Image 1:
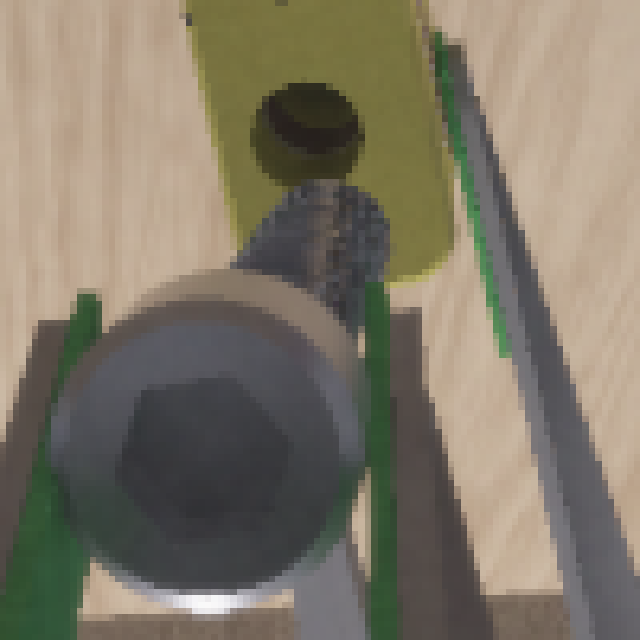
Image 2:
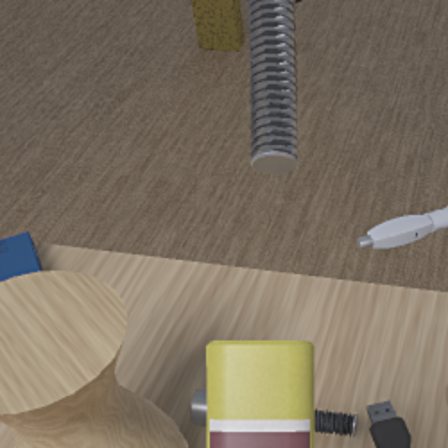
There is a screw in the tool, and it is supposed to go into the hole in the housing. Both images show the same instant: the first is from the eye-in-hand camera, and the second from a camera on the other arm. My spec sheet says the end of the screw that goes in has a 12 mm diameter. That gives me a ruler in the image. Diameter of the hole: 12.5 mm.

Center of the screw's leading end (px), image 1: (329,241)
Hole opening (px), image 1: (306,137)
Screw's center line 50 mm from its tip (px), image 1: (262,356)
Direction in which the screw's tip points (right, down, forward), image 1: [0.07, -0.06, 1.00]
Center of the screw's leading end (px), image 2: (274,165)
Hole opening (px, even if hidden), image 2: (257,344)
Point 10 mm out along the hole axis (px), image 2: (257,303)
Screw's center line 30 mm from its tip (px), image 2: (272,47)
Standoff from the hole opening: 43 mm
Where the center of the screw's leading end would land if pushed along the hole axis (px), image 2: (274,344)
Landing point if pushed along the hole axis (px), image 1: (348,140)

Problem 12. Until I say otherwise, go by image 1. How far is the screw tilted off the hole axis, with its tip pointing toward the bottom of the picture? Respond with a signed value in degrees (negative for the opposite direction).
5.5

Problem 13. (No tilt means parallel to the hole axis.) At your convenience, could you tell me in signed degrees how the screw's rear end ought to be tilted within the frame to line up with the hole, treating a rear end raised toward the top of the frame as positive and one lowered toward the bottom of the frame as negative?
-5.5°

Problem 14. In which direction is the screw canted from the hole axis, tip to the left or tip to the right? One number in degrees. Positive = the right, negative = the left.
2.5

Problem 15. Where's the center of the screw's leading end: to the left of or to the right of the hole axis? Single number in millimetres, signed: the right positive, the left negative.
5

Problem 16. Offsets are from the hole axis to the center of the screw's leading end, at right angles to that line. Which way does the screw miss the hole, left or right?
right
